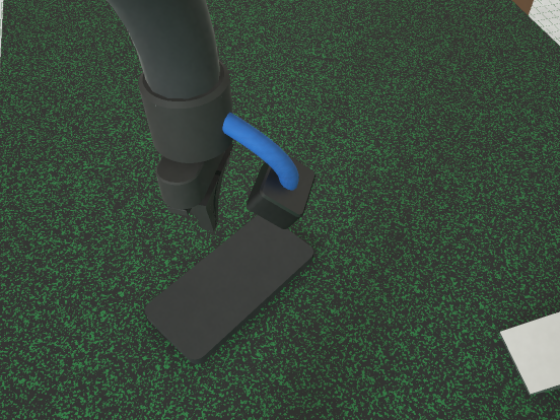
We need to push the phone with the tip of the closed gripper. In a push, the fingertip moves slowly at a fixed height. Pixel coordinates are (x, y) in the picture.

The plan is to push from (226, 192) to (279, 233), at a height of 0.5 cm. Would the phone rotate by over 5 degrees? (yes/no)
yes
